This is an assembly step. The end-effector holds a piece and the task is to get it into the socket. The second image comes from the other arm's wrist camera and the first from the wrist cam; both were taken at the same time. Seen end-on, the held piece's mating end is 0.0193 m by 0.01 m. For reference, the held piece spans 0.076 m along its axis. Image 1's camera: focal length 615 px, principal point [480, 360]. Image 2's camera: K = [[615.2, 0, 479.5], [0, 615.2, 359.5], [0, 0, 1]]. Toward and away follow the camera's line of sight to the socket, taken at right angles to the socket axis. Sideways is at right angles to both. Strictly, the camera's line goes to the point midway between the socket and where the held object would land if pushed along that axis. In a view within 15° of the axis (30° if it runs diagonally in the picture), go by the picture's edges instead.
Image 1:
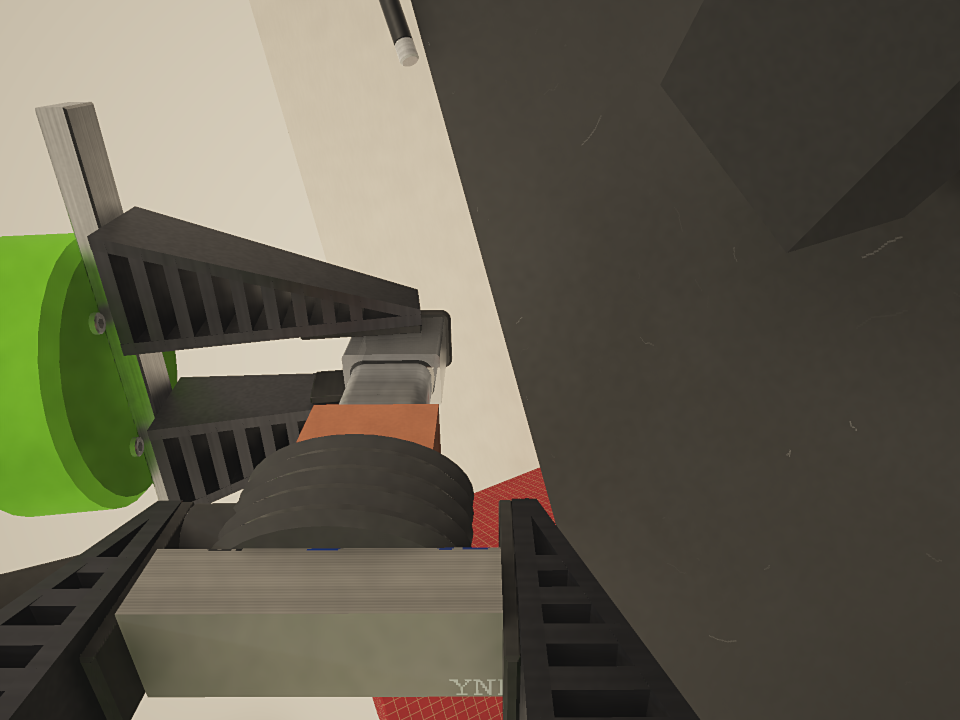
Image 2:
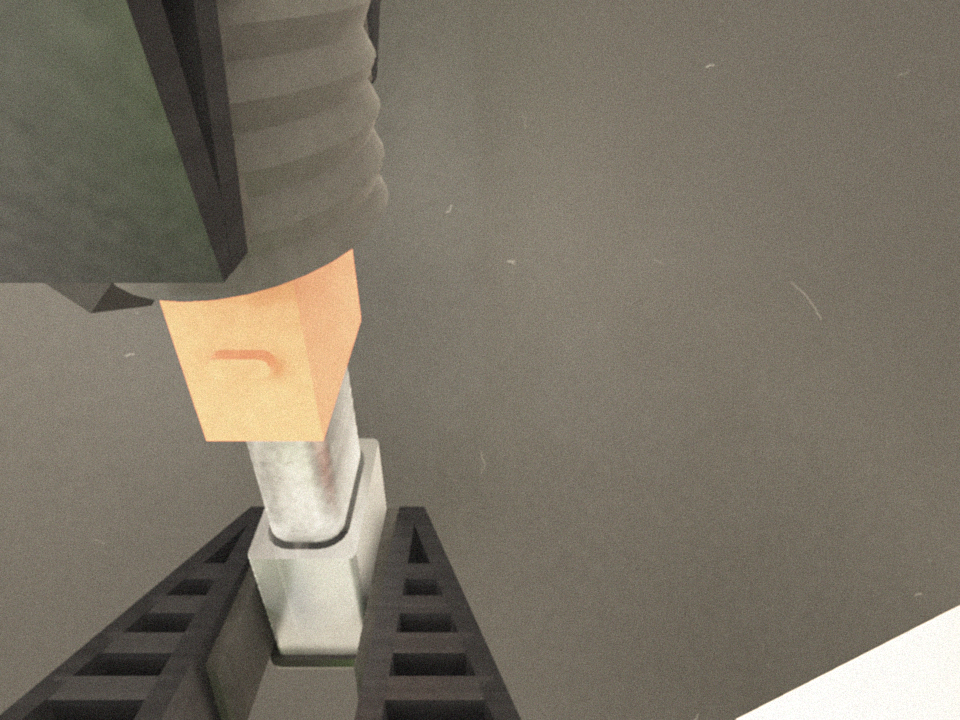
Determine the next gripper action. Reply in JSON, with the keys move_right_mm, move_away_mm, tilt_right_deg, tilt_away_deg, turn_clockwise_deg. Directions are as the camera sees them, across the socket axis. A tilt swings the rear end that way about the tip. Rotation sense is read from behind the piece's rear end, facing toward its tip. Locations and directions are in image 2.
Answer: {"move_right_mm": 0.0, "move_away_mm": 0.0, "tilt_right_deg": 0, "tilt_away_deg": 0, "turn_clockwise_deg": 0}
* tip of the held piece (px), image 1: [392, 381]
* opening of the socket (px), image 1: [392, 380]
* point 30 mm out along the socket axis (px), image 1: [372, 453]
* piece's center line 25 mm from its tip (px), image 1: [376, 439]
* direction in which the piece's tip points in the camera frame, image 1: [0.01, -0.45, 0.89]
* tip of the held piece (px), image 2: [319, 491]
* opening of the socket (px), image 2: [319, 492]
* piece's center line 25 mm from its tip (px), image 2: [289, 348]
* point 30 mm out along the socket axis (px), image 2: [282, 314]
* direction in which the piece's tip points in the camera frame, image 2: [0.00, 0.83, 0.56]
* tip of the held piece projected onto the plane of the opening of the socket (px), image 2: [319, 492]
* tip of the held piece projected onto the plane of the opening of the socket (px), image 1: [392, 380]
